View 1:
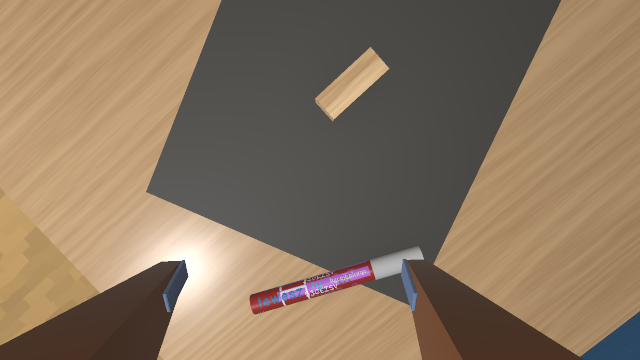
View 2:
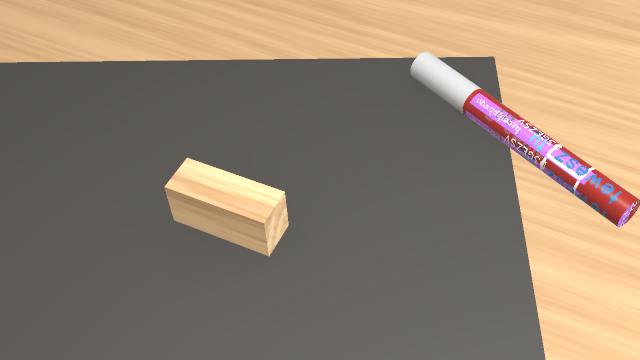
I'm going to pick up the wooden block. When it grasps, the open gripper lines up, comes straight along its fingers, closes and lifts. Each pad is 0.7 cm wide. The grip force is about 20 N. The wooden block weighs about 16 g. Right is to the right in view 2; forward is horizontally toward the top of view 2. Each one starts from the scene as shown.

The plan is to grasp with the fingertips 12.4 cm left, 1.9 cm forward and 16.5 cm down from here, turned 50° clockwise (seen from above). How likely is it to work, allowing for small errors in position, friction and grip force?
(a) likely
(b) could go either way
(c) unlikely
b

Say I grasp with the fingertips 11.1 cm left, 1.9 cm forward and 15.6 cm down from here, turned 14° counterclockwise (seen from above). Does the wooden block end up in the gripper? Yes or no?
No

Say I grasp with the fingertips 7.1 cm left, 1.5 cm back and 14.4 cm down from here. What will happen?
It slips out as the fingers close.
